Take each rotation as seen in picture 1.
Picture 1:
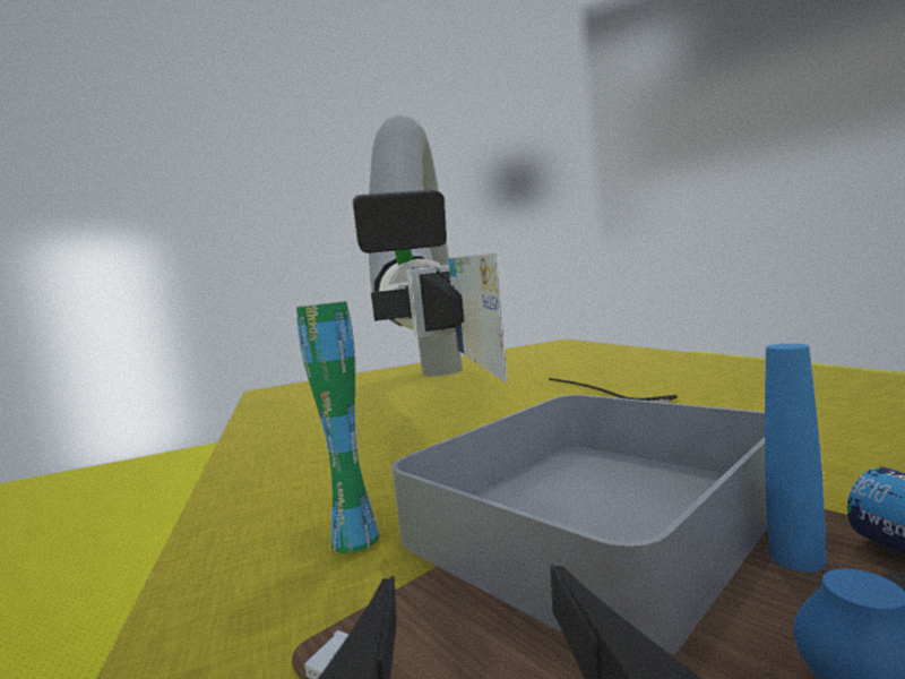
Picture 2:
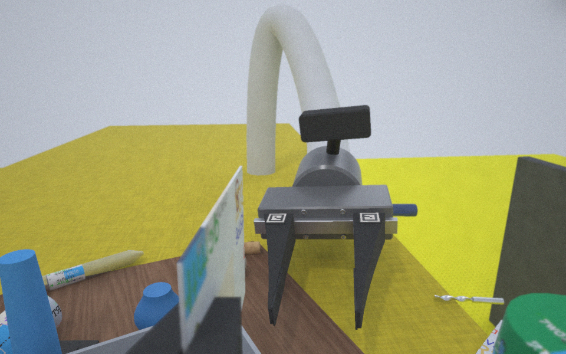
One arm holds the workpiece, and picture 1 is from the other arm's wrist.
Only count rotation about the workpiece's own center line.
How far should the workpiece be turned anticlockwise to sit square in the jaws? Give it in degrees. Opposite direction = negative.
0
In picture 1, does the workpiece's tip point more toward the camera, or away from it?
toward
